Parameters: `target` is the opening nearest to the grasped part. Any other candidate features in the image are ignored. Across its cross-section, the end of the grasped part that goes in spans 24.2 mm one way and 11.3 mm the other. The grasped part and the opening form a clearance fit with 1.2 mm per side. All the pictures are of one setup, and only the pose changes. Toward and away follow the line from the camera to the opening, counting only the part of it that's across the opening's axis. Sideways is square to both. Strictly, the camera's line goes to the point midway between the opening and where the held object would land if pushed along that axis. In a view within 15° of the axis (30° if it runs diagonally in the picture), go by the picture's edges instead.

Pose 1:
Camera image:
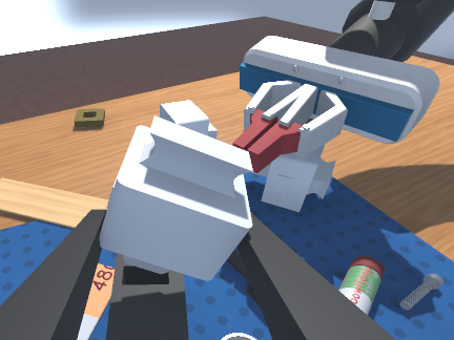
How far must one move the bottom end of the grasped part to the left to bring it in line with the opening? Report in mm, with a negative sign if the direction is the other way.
0.1
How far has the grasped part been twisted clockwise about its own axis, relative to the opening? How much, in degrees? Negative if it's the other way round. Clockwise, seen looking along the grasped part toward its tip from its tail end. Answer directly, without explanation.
6.8
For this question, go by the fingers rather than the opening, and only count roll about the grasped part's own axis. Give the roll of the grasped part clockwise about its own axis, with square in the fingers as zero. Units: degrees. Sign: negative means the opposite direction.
6.8
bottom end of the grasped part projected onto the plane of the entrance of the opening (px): (146, 280)

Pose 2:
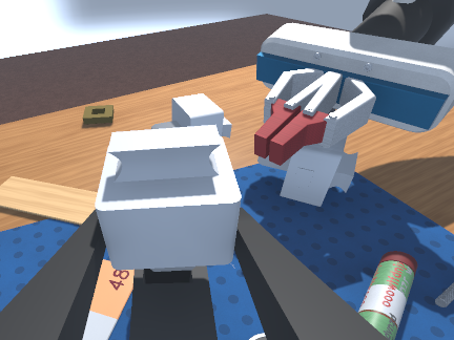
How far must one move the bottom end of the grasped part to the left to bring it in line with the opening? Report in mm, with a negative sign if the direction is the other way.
2.9
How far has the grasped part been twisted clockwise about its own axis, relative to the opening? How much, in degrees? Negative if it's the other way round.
0.0
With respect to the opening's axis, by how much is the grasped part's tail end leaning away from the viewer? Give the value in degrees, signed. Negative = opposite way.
0.0
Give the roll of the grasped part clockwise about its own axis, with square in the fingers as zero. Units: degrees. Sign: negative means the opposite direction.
0.0
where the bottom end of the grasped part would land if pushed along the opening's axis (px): (172, 272)

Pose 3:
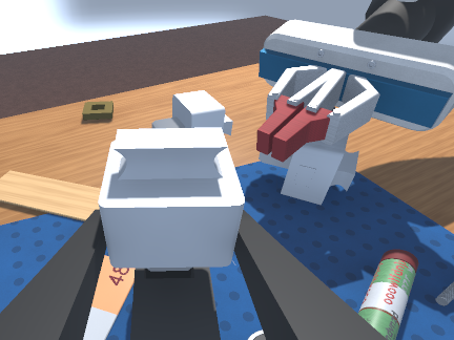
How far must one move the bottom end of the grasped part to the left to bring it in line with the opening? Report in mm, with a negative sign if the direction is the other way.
0.0
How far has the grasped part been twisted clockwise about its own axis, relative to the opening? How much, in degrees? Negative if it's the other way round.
0.0
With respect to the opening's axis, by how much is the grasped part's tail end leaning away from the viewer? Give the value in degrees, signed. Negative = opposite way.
0.0
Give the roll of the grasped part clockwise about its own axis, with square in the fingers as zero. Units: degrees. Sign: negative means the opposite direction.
0.0
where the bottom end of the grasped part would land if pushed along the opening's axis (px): (168, 268)

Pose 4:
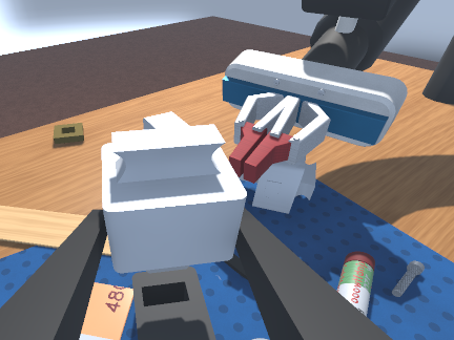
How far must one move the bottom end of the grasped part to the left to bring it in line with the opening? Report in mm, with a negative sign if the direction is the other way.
0.8
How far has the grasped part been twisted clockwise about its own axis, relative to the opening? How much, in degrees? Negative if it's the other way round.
0.0
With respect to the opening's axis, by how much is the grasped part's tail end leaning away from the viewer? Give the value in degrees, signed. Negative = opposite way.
0.4
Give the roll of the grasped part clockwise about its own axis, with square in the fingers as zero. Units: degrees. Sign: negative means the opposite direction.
-7.8
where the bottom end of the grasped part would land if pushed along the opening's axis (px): (166, 292)

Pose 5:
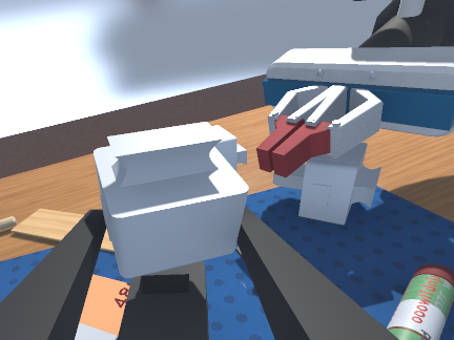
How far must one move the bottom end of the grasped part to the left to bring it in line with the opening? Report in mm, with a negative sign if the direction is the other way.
2.4
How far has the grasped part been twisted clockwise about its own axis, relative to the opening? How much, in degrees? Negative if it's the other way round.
-21.2
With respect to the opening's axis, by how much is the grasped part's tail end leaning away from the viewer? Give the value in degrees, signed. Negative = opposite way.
-10.1
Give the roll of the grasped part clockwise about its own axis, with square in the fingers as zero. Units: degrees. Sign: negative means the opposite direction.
-16.1
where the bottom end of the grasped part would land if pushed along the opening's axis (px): (167, 275)

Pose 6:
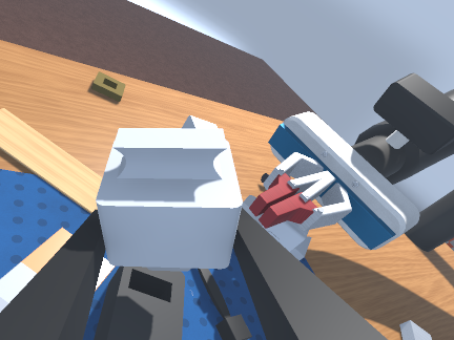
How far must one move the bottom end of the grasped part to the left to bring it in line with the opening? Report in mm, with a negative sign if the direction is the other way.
-0.1
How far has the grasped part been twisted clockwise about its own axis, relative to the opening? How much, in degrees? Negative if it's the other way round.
-3.0
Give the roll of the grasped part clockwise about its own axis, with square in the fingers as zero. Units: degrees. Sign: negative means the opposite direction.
3.1
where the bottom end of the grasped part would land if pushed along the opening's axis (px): (150, 285)

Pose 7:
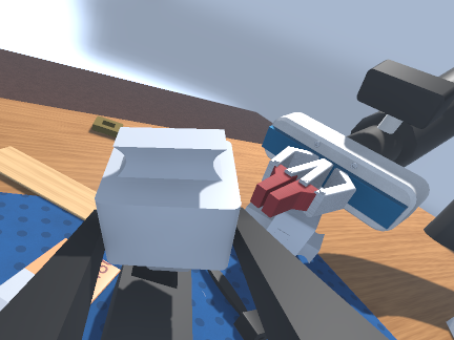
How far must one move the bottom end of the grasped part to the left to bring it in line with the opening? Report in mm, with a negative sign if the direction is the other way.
4.7
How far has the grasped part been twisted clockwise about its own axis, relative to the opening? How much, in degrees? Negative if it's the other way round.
-0.6
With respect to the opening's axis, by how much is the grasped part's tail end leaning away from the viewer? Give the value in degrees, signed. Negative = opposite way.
-13.5
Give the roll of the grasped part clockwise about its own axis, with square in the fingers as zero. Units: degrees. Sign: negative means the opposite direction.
5.3
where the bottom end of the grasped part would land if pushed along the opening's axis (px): (161, 280)

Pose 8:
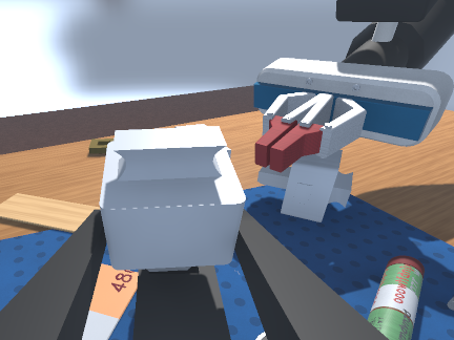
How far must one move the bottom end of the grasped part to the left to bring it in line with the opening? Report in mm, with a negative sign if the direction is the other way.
-2.7
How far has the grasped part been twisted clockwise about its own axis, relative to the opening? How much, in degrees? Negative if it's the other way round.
-2.8
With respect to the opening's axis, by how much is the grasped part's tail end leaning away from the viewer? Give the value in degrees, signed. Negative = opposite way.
-9.9
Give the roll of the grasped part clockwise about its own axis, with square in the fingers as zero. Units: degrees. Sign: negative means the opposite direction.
-2.8
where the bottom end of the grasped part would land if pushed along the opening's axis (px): (168, 265)
